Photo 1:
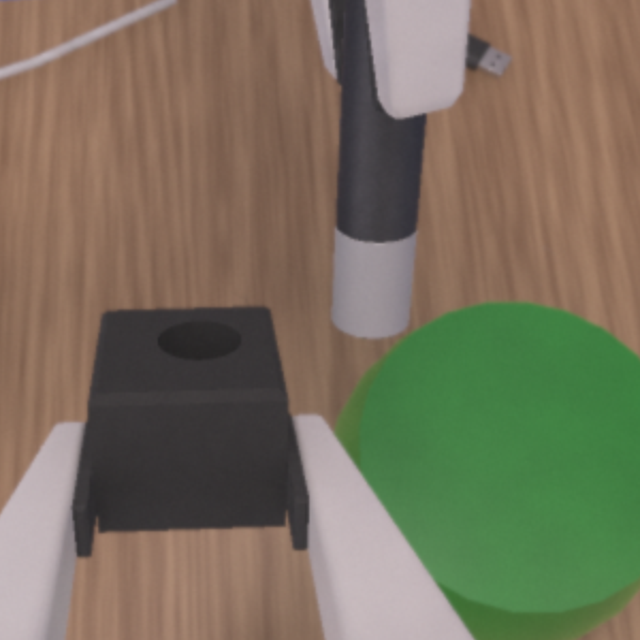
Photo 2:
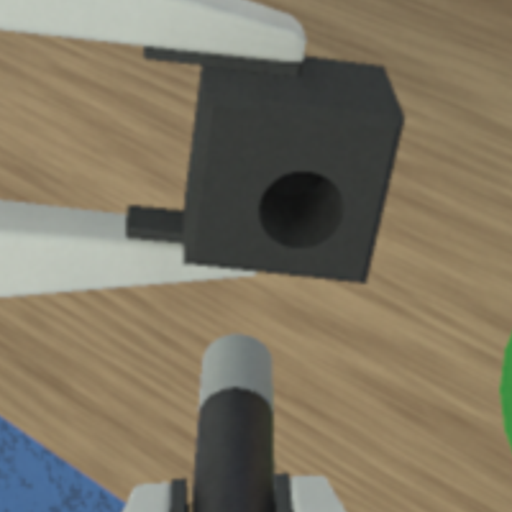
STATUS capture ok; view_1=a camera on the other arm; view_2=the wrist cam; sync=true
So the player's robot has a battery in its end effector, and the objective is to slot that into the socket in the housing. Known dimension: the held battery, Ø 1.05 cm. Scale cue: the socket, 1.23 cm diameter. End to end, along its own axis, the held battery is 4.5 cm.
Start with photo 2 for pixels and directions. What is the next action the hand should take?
Tilt the battery's tail end 3° to the right, pivoting on its tip. Shift the battery 11.7 mm to the right and 21.3 mm nearer to the camera. Then push it straight in.
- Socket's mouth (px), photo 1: (199, 339)
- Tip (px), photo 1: (370, 321)
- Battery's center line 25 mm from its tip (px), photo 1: (381, 146)
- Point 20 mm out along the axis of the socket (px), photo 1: (196, 209)
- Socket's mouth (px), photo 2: (301, 210)
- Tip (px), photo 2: (237, 362)
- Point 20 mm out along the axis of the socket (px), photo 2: (313, 280)
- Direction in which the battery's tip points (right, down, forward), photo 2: [0.00, -0.53, 0.85]
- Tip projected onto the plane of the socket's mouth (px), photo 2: (236, 343)
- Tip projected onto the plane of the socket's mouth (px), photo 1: (367, 354)
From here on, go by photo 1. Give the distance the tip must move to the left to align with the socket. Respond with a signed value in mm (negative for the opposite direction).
24.0
